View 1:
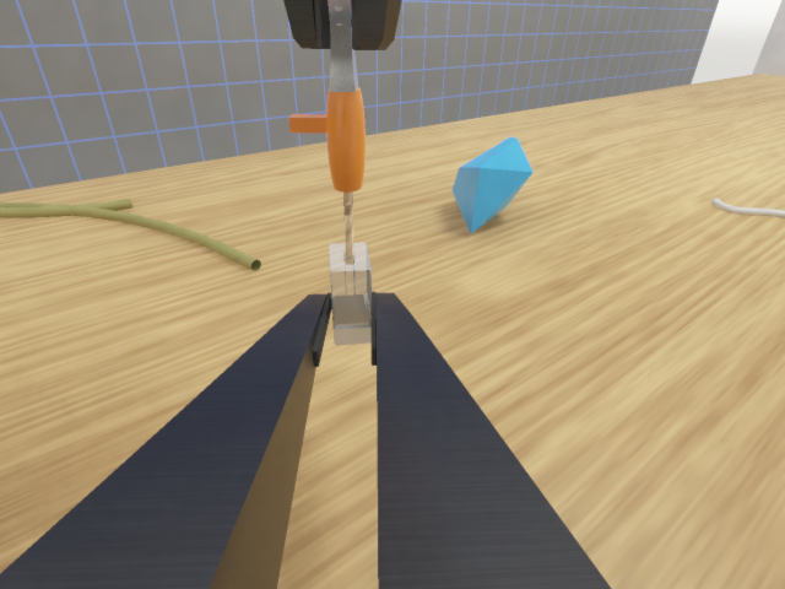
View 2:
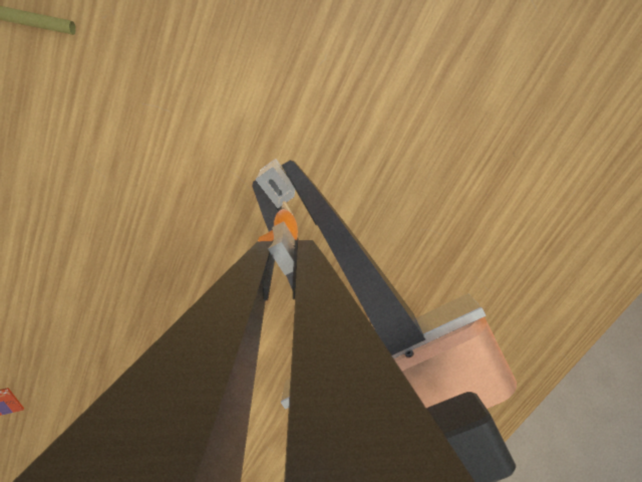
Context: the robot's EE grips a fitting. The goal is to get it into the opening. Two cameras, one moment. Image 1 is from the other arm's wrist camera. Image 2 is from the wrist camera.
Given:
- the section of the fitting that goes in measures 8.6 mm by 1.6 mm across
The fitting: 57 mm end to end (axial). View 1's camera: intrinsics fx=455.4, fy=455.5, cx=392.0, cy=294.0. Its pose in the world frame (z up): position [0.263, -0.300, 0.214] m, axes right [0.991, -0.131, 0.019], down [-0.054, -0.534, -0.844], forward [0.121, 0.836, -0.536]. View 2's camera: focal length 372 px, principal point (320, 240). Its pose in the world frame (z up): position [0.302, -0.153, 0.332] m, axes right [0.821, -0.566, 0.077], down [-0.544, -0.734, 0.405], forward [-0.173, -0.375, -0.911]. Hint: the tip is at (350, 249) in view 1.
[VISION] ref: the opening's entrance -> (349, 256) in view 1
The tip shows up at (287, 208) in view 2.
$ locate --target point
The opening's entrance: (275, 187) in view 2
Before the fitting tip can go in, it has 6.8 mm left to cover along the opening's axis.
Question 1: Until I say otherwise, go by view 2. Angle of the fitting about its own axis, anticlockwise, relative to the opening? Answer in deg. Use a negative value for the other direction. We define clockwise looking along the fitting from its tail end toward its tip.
-7
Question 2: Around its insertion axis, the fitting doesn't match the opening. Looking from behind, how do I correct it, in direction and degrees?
Counter-clockwise by 7°
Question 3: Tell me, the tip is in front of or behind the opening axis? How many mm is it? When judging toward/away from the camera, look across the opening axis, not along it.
behind, 7.3 mm
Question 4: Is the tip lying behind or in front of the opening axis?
behind
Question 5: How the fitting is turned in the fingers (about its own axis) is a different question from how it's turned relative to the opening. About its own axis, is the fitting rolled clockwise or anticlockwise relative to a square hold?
anticlockwise
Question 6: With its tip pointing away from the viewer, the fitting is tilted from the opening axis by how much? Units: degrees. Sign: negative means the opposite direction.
0
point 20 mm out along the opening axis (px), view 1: (346, 183)
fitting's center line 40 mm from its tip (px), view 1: (343, 66)
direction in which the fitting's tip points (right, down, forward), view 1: [-0.02, 0.87, 0.50]
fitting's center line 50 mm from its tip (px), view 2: (283, 251)
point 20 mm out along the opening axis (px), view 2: (272, 199)
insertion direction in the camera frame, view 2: [-0.05, -0.37, 0.93]
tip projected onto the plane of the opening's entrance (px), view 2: (288, 204)
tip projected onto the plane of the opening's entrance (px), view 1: (350, 273)
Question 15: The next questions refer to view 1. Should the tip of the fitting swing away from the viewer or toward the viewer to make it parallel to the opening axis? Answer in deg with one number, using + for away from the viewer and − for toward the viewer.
0
